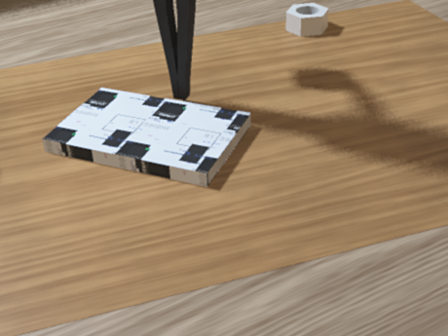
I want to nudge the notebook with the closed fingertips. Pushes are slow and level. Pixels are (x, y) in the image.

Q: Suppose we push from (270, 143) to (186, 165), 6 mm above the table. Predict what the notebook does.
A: It slides, and turns clockwise by about 20° (seen from above).

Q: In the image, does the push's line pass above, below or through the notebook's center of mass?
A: Below it

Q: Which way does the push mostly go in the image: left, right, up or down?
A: left
